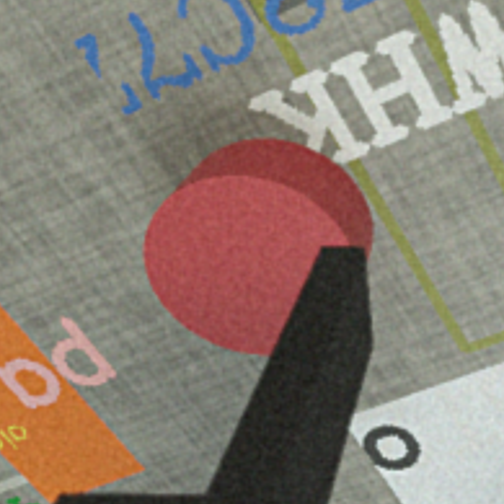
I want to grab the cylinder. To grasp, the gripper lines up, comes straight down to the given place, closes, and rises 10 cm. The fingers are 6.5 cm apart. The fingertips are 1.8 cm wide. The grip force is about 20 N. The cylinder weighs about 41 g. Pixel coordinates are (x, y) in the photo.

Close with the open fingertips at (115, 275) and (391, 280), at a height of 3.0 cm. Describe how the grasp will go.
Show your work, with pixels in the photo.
Way in: clear.
Between the pads: nothing. They close 0.8 cm short of it.
Answer: The fingers miss it, and close on air.
